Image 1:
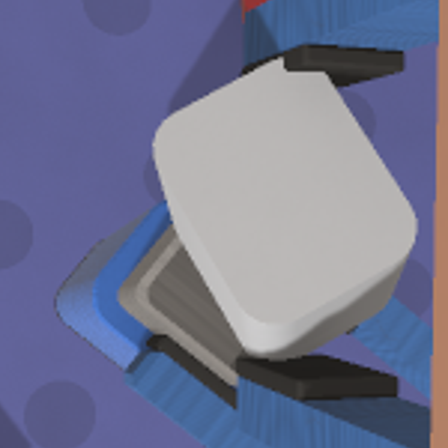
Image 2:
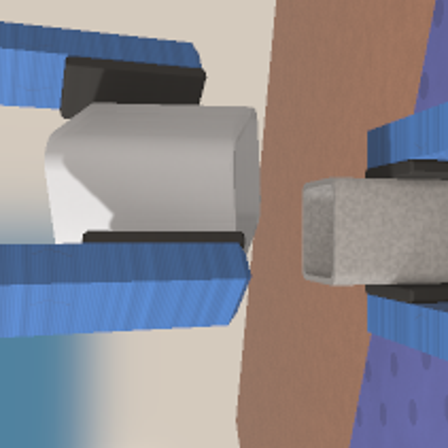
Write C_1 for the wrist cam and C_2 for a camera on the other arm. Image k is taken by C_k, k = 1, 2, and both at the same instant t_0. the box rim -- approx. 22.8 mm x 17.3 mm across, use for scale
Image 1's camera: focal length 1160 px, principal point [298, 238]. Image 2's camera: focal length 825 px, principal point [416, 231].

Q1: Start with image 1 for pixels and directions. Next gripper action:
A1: Tilt the held box lid's tail end 14° right and 12° down in the image, pivoting on its leading end. Turn it 23° counterclockwise, as seen from its tail end. Shift the held box lid 4.6 mm left and 6.1 mm down in the image. Then push it straight on.
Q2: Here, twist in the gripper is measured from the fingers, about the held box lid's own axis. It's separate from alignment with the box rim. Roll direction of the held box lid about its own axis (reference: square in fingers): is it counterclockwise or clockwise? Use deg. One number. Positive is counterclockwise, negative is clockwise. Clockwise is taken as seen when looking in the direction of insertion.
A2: 31
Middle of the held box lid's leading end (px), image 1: [282, 251]
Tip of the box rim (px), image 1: [230, 298]
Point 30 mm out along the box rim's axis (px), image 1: [282, 294]
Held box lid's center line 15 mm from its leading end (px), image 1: [283, 218]
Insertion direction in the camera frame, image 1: [-0.26, 0.06, 0.96]
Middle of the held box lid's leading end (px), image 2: [248, 185]
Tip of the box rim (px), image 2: [317, 231]
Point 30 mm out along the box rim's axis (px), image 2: [131, 231]
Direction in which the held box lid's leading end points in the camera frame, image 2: [1.00, 0.02, 0.05]
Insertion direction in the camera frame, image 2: [0.93, 0.00, 0.36]
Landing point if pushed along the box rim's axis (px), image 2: [317, 186]
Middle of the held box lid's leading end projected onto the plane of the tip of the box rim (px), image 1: [262, 255]
